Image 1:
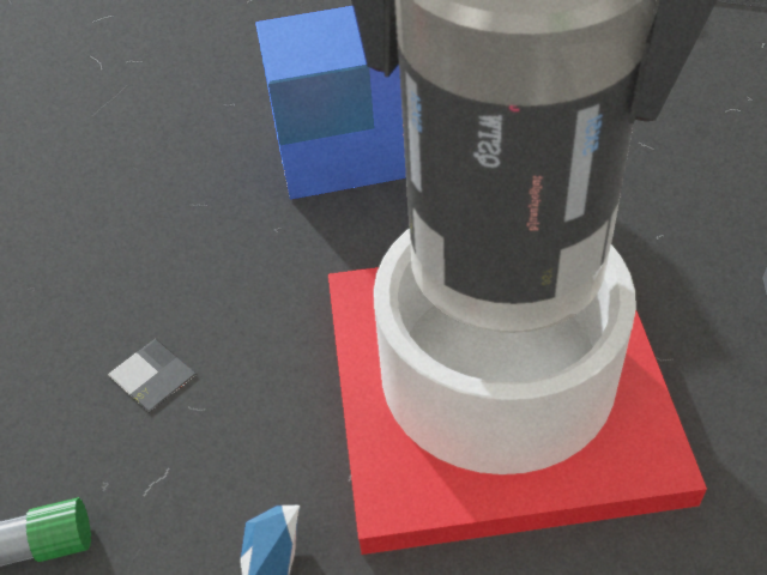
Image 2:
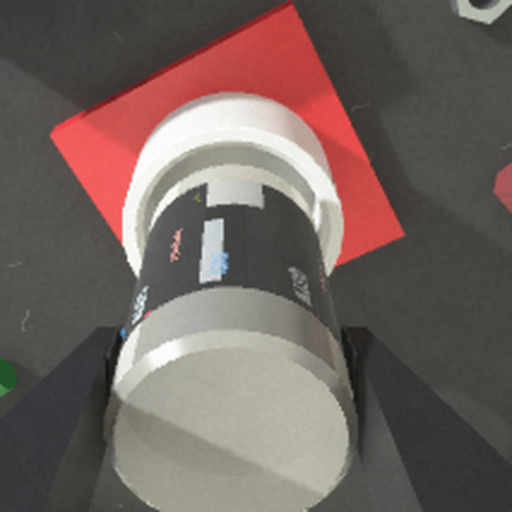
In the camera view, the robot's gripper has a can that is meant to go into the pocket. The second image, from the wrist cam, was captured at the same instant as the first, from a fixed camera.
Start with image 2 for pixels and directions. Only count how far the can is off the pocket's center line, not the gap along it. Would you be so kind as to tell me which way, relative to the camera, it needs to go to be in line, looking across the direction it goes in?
Away from the camera
